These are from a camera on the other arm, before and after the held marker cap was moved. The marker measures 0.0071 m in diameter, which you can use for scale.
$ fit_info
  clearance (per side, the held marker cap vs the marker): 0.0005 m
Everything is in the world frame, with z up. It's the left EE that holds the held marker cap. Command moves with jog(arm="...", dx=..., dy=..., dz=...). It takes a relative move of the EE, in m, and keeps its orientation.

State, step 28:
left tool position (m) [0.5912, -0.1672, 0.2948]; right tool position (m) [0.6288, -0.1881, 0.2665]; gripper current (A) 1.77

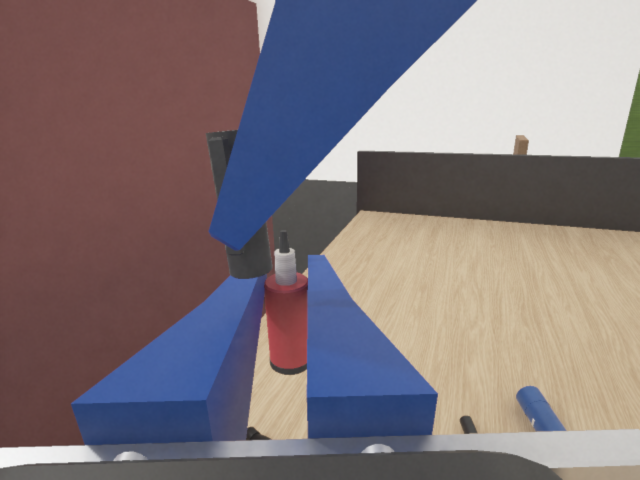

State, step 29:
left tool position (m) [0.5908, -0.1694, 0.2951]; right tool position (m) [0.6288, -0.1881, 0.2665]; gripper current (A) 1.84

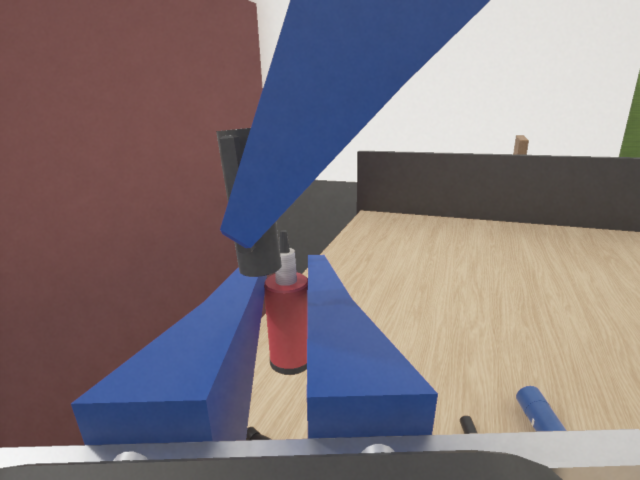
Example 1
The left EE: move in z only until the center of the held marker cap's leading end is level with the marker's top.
jog(arm="left", dx=0.0000, dy=0.0000, dz=-0.0023)
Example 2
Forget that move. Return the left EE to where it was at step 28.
jog(arm="left", dx=0.0004, dy=0.0022, dz=-0.0003)
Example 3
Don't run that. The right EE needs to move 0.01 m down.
jog(arm="right", dx=0.0000, dy=0.0000, dz=-0.0100)
